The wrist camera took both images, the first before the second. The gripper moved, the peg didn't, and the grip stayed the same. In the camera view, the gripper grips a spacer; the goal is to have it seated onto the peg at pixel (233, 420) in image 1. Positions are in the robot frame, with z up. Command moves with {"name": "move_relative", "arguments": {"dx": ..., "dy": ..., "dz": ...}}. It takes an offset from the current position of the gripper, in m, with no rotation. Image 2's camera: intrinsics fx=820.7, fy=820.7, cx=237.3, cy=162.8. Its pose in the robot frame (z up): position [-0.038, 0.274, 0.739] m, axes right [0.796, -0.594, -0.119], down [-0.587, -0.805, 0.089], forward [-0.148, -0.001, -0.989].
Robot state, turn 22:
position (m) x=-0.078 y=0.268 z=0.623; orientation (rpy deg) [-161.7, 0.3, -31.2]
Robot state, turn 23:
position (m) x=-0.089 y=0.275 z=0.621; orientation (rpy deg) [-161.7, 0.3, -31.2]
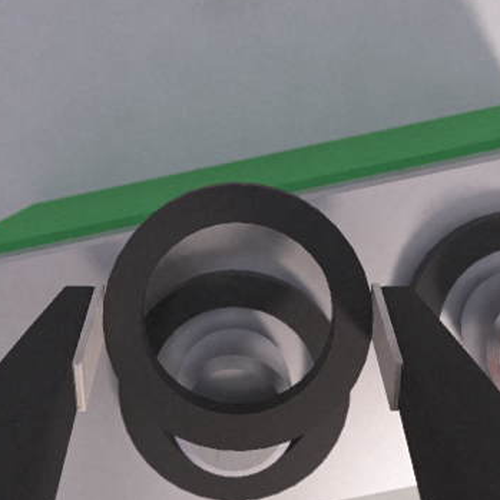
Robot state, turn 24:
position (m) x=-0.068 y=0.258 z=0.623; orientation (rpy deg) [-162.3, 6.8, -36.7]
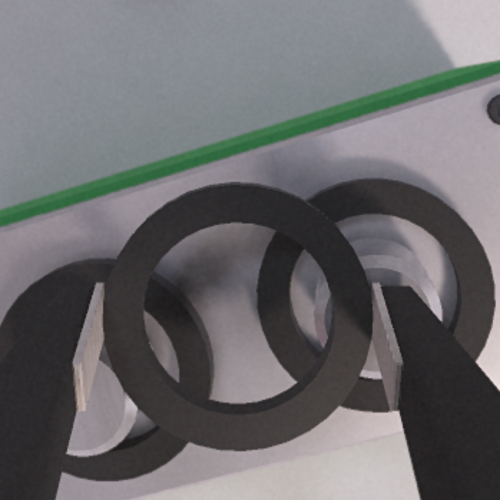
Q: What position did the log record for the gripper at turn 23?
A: x=-0.089 y=0.275 z=0.621
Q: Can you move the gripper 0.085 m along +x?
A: {"name": "move_relative", "arguments": {"dx": 0.085, "dy": 0.000, "dz": 0.000}}
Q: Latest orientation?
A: [-162.3, 6.8, -36.7]
